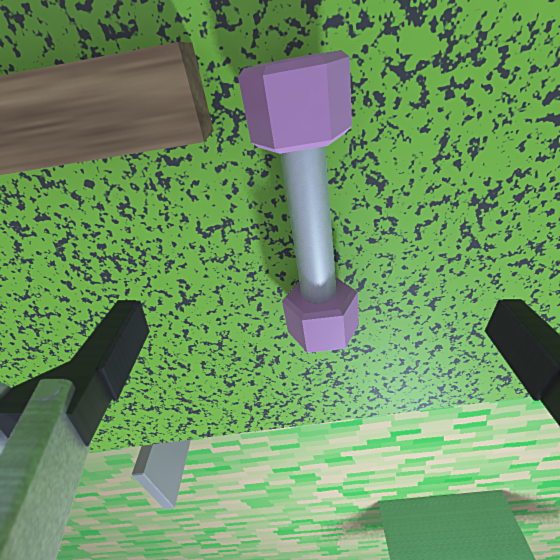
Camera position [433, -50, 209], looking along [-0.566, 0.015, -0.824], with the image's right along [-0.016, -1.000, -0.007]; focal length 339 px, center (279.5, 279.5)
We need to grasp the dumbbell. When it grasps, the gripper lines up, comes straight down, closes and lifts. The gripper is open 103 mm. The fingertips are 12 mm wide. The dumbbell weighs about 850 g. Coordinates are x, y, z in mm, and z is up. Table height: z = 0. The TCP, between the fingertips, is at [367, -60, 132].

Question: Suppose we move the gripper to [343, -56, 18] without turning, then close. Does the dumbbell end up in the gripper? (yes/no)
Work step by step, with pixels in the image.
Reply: Open fingertips: [209, 224] and [377, 224]
Their height above the table: 18 mm
Way in: clear.
The fingers overlap it by 17 mm from their tips.
Width at the pads: 25 mm
Once gripped, the pads press on it about 5° from head-on.
Weight: about 850 g
Center of mass: [311, 227], 1 mm horizontally from the middle of where it's gripped
The pads can hold that.
Answer: yes

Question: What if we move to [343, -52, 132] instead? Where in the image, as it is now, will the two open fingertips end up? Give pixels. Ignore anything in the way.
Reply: [139, 370] and [442, 370]

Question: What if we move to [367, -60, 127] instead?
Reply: [151, 305] and [482, 304]

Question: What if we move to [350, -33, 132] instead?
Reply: [77, 355] and [390, 355]

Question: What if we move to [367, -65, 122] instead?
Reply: [173, 295] and [492, 294]

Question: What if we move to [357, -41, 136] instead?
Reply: [89, 348] and [426, 348]

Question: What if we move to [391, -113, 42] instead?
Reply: [308, 152] and [526, 151]

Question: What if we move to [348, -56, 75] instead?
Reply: [187, 268] and [407, 267]
